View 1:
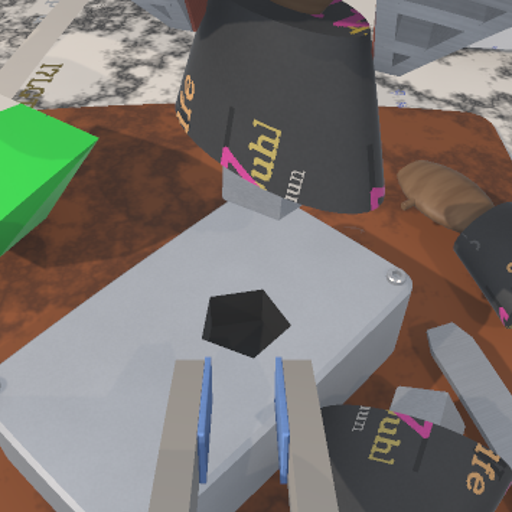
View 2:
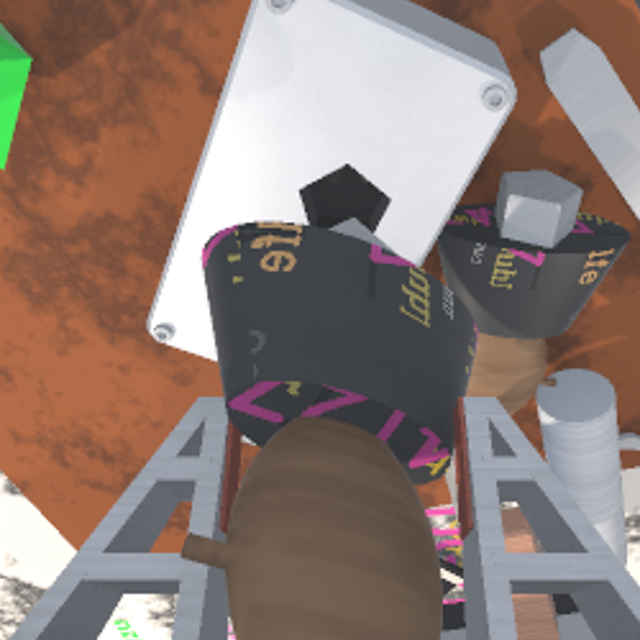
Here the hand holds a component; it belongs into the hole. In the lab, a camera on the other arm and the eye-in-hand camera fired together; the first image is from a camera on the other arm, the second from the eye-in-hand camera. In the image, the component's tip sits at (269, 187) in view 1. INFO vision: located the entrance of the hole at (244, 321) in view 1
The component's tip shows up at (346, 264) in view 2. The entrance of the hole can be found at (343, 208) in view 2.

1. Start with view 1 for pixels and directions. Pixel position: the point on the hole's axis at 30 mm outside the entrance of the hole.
(245, 236)
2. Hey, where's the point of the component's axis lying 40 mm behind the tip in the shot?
(284, 28)
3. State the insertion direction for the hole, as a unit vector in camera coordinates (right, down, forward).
[-0.01, 0.61, 0.79]
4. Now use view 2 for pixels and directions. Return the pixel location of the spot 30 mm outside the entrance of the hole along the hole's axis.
(335, 272)
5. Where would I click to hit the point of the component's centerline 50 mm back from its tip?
(341, 456)
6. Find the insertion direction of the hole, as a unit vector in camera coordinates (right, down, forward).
[0.04, -0.56, 0.83]
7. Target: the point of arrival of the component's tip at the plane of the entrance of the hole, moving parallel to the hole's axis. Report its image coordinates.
(355, 179)
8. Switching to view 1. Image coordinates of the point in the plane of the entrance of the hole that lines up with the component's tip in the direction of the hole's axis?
(264, 302)
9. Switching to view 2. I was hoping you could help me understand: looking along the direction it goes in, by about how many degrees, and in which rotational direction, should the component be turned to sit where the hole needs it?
2.9° counterclockwise
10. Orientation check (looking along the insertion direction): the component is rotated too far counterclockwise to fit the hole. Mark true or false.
False
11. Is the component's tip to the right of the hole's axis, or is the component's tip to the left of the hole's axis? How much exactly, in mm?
right, 2.0 mm
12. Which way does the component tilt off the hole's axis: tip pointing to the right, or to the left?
left
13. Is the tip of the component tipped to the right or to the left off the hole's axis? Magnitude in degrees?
left, 2.5 degrees
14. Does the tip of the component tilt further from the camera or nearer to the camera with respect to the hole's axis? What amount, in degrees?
nearer, 0.6 degrees
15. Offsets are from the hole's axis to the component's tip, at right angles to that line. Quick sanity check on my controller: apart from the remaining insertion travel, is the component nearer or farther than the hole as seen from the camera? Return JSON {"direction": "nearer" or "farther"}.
{"direction": "nearer"}
